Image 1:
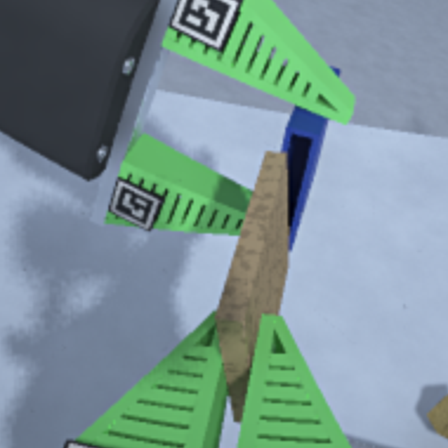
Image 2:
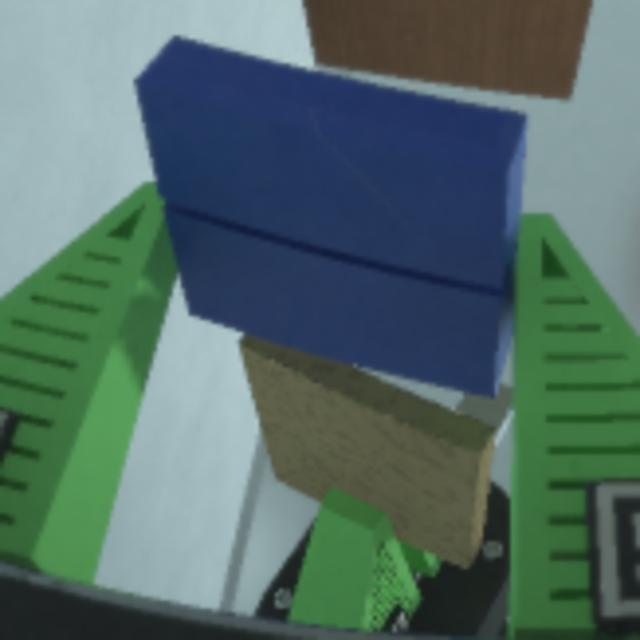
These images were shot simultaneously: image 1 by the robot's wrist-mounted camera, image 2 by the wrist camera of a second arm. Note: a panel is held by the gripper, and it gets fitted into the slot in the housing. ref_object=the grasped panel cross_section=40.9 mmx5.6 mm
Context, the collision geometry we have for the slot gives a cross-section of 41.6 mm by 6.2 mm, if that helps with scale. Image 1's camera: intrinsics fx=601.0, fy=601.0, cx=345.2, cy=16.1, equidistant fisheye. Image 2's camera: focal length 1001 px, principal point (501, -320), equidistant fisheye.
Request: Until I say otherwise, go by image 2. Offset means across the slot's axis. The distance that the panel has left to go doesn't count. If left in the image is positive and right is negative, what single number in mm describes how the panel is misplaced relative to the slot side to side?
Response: -1 mm

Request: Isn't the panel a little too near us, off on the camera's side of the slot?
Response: Yes

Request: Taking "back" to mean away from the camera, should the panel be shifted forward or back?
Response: back

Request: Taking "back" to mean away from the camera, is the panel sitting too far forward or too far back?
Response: too far forward

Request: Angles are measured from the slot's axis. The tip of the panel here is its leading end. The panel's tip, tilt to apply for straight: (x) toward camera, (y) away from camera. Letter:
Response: y
